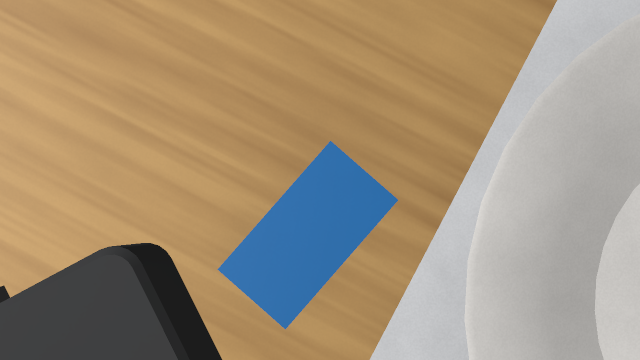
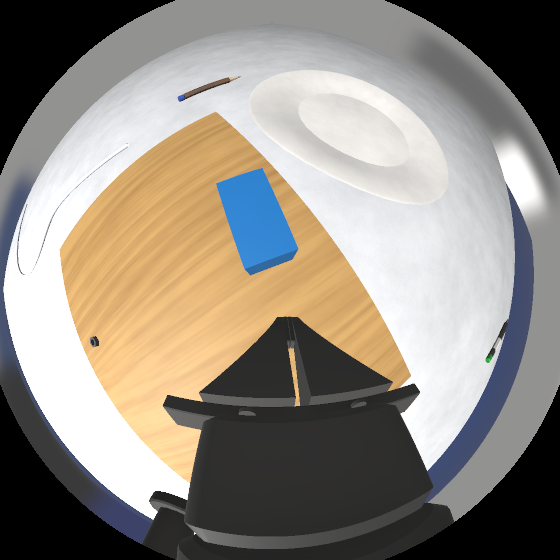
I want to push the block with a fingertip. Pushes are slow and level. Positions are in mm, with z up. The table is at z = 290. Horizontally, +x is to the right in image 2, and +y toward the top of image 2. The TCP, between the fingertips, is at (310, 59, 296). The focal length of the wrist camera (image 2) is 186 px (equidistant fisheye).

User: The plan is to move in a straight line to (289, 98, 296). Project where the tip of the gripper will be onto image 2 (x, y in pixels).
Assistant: (253, 258)

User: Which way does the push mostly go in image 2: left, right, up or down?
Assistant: up

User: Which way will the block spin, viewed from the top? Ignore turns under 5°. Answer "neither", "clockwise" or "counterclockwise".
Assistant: clockwise
